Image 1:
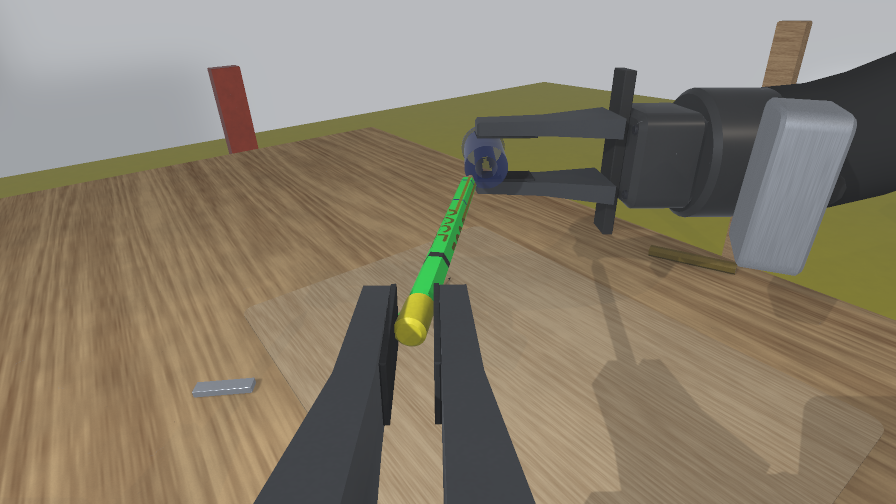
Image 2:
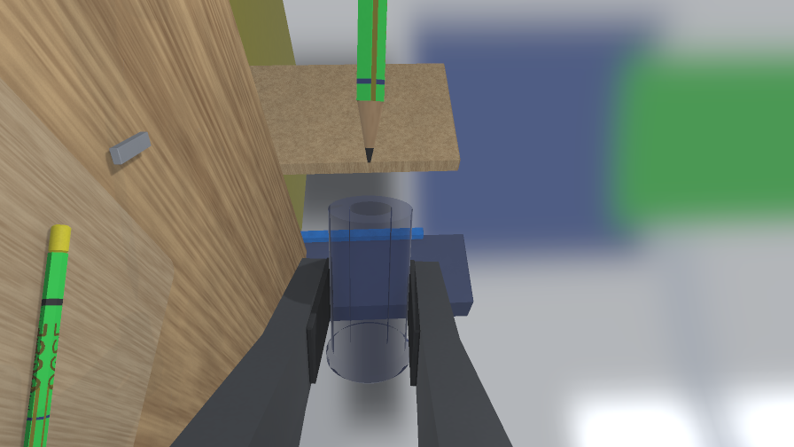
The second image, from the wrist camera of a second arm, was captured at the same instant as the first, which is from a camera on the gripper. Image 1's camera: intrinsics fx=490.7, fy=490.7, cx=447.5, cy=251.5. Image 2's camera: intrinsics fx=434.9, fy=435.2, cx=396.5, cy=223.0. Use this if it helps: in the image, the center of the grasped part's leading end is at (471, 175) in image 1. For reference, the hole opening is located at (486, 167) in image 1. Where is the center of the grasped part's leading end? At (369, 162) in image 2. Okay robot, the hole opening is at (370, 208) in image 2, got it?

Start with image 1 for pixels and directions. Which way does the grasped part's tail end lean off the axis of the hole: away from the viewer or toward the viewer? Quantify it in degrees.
1.4° toward

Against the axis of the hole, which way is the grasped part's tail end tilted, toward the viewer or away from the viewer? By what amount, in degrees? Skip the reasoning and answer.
1.4° toward
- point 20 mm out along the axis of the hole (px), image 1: (488, 179)
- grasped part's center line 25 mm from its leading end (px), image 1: (465, 190)
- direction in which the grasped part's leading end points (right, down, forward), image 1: [0.15, -0.41, 0.90]
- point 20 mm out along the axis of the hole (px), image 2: (371, 130)
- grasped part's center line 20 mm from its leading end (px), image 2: (370, 84)
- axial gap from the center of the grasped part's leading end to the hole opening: 10.2 mm
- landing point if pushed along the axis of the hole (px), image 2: (368, 199)
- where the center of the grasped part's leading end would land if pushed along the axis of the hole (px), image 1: (471, 169)
